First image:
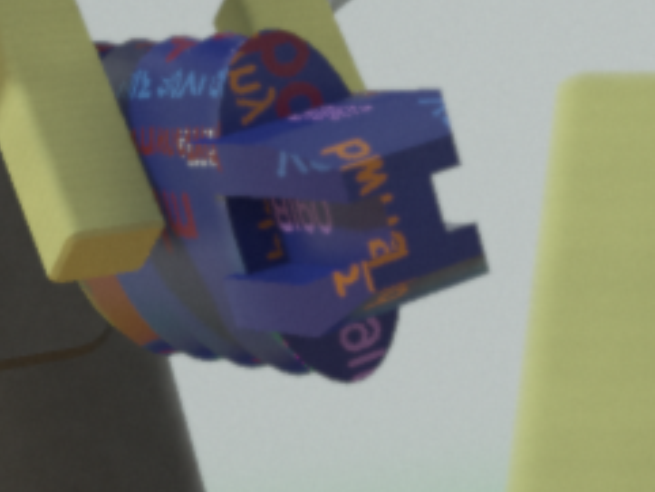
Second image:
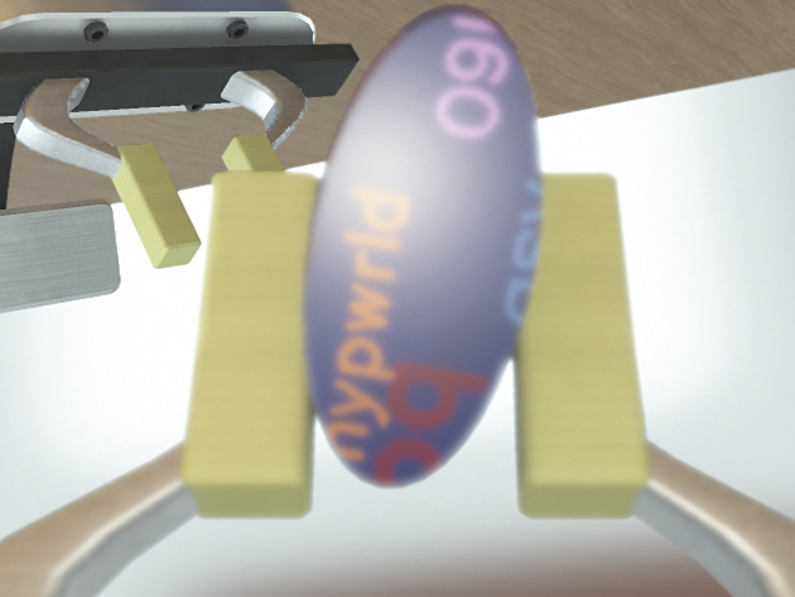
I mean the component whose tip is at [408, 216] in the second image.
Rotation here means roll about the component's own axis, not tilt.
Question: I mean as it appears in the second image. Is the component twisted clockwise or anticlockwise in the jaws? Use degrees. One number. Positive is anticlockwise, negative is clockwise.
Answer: -10

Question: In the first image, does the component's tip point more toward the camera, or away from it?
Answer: toward

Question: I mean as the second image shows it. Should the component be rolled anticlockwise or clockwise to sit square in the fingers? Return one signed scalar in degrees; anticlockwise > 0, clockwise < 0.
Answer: 10

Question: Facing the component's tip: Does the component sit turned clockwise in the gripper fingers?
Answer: no
